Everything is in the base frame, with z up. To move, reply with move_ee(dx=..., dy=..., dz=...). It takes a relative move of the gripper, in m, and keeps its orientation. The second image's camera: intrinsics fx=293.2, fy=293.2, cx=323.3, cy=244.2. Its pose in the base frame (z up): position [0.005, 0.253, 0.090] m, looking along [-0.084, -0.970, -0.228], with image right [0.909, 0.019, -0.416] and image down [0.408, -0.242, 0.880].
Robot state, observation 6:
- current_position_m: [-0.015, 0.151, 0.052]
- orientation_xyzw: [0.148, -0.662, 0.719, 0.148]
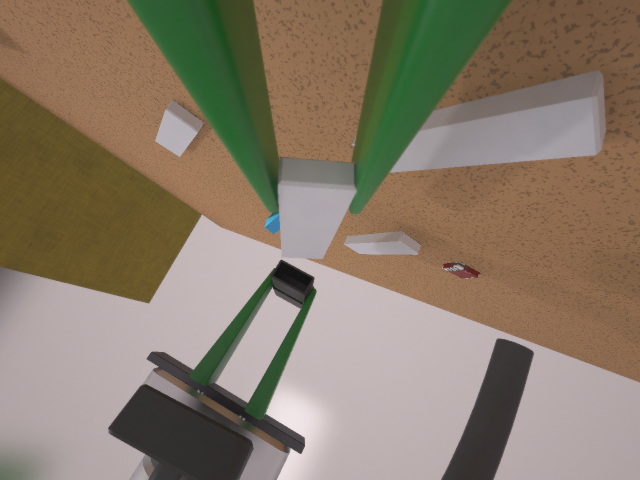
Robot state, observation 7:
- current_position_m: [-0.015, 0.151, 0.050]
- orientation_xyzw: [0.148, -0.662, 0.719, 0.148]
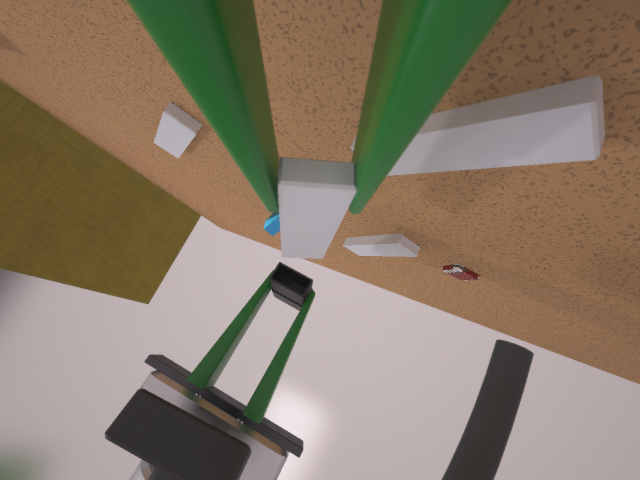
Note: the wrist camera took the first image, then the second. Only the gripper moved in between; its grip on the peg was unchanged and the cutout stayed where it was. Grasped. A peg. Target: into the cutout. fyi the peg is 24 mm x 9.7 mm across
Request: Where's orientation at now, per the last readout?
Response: [0.148, -0.662, 0.719, 0.148]

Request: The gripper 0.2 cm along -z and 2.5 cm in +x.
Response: move_ee(dx=0.025, dy=0.000, dz=-0.002)

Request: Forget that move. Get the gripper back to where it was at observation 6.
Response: move_ee(dx=0.000, dy=0.000, dz=0.002)
